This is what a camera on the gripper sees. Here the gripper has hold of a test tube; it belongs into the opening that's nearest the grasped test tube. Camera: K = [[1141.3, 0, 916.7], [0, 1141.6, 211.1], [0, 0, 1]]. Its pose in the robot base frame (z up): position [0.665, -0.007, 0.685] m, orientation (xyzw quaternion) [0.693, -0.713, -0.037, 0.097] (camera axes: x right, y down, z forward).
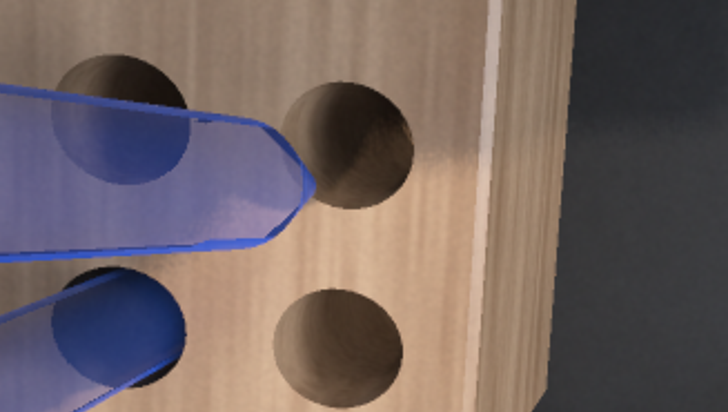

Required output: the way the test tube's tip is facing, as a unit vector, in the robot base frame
[-0.19, -0.08, -0.98]

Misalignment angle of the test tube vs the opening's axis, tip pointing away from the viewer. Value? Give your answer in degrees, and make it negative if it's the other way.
-1

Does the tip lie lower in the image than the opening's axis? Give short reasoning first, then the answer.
Tip at x=301, y=185, opening at x=347, y=146
Gap along the axis ≈ 11.9 mm
Pushed straight in, it lands at x=346, y=168
Its miss has a component of 21.2 px toward the bottom of the picture
Scale that way ≈ 8.95 px/mm
Offset = 21.2 / 8.95 = 2.4 mm
Answer: Yes

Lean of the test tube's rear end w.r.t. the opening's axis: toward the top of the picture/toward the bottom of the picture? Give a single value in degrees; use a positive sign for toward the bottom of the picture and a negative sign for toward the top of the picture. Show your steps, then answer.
Tip at x=301, y=185
30 mm back along its center line: x=94, y=177
If it were straight, that would be at x=133, y=248
The difference has a component of 81.2 px toward the top of the picture
At about 13.17 px/mm, that's 81.2 / 13.17 = 6.2 mm
Its rear end leans asin(6.2 / 30) = 12° that way, so its tip points toward the bottom of the picture
Answer: -12

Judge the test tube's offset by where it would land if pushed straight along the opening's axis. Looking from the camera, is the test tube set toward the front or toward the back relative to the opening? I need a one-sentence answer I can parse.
It is set toward the back.

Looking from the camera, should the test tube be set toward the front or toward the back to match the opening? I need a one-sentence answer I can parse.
It should be set toward the front.

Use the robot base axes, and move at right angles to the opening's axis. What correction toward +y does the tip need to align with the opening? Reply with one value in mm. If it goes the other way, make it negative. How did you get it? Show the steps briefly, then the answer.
Move toward the bottom of the picture ≈ -2.4 mm, along [-0.95, -0.31, 0.00]
Move away from the viewer ≈ -1.1 mm, along [-0.31, 0.95, 0.00]
y: -2.4 × -0.31 + -1.1 × 0.95 = -0.3 mm
Answer: -0.3
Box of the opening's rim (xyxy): [280, 81, 413, 209]
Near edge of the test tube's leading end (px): x=315, y=180
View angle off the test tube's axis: 28 degrees
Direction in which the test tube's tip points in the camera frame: [0.00, 0.00, 1.00]
